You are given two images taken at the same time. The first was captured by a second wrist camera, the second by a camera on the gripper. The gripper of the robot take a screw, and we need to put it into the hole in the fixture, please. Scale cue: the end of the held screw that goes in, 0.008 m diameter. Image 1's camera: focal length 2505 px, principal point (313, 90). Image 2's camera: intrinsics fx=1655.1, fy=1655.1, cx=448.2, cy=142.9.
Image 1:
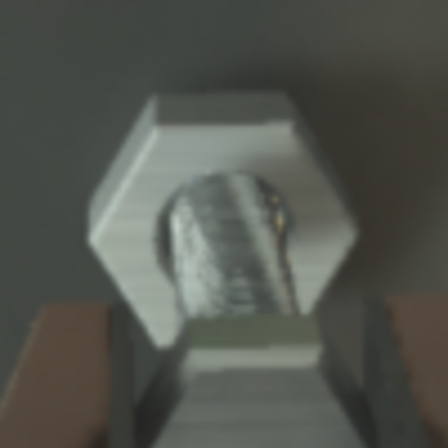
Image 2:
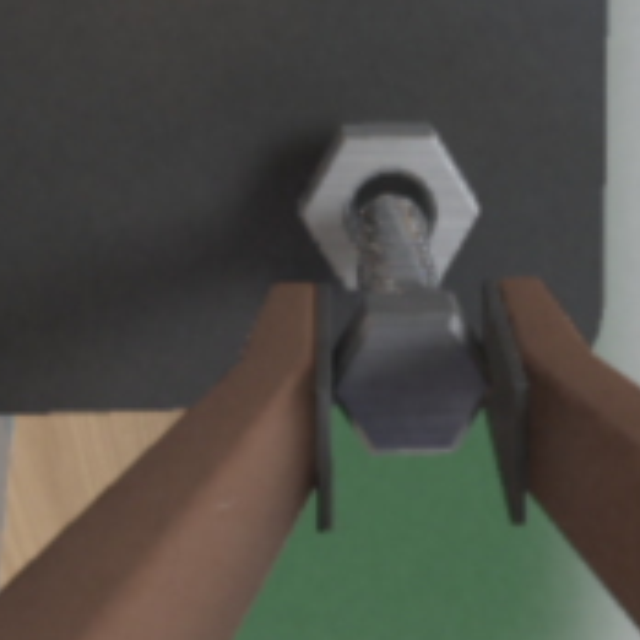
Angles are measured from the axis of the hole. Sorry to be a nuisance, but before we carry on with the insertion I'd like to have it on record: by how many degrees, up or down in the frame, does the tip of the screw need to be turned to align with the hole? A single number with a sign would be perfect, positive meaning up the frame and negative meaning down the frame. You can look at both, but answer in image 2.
-3°
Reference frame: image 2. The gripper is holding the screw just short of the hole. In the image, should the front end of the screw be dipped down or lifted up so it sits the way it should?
down
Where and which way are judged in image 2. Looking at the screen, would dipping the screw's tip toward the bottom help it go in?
Yes
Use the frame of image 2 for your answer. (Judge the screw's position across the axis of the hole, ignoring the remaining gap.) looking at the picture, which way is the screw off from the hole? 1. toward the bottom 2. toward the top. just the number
1
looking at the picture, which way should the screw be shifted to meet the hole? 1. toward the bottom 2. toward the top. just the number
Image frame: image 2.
2
